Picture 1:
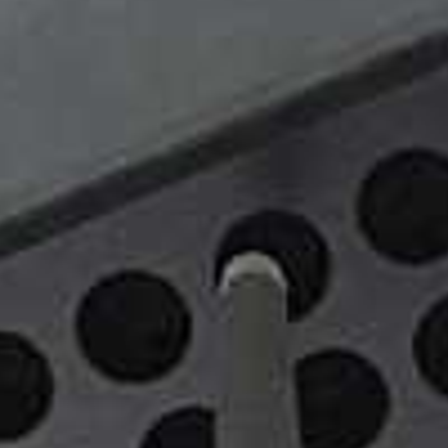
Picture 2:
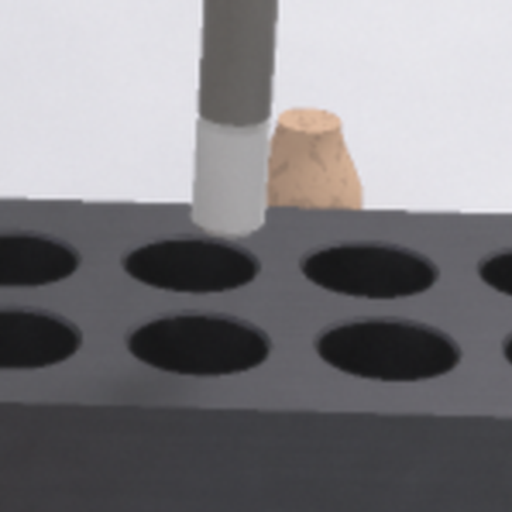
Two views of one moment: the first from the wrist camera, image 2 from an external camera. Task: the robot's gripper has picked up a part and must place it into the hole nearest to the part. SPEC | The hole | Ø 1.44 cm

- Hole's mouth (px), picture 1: (273, 268)
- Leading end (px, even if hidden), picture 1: (252, 282)
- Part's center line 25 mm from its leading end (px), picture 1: (254, 326)
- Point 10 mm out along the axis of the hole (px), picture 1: (274, 283)
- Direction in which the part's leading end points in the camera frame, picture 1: [-0.01, -0.31, 0.95]
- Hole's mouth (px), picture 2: (198, 342)
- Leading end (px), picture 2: (227, 227)
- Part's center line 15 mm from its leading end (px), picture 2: (235, 88)
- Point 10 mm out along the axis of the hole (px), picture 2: (203, 253)
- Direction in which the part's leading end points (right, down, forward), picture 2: [-0.05, 0.94, 0.33]
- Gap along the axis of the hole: 14 mm
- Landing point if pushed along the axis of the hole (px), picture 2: (220, 350)
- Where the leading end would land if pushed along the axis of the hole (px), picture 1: (252, 262)

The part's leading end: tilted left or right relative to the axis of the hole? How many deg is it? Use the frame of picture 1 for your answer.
0 degrees

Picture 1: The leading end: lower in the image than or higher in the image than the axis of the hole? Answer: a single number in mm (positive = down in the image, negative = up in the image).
-1
